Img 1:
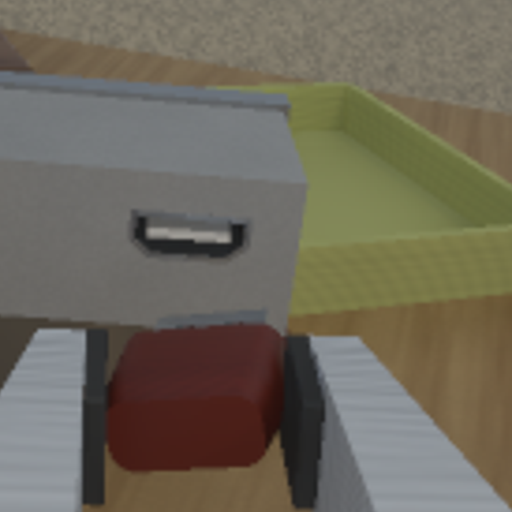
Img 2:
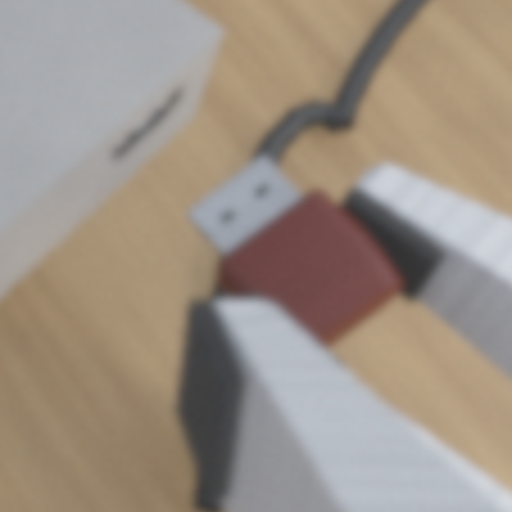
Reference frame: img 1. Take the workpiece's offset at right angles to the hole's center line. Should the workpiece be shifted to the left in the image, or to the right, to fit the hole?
It should be shifted to the left.

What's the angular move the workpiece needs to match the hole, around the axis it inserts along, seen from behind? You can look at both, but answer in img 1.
15.7 degrees clockwise

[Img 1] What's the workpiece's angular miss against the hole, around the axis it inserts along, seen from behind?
15.7 degrees counterclockwise

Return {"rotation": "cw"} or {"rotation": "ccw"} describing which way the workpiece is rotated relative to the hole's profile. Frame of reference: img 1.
{"rotation": "ccw"}

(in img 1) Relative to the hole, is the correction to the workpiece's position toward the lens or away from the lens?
Toward the lens

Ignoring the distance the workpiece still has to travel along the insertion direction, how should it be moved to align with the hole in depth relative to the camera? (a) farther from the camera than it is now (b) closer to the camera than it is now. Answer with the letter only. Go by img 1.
b

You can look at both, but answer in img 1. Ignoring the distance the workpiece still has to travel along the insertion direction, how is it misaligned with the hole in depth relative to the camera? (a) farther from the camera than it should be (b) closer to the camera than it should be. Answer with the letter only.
a

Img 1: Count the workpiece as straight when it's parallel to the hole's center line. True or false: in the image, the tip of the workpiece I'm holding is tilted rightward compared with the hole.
True

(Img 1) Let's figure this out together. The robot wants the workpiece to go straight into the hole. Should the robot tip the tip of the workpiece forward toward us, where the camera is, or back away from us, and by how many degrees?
Forward toward us, 3.7 degrees.

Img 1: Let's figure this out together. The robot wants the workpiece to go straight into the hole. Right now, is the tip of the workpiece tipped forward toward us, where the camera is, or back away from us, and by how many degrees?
Back away from us, 3.7 degrees.

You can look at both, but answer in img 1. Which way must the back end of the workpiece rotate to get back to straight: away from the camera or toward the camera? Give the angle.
Away from the camera, 3.7°
